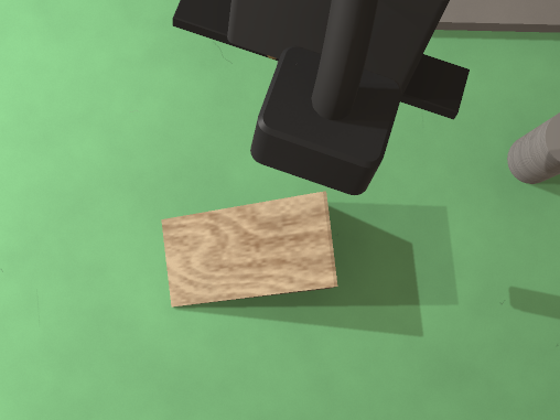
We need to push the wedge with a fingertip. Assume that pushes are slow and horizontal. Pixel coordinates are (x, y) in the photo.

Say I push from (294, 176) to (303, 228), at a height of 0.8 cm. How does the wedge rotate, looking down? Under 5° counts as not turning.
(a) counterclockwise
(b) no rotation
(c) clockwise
c
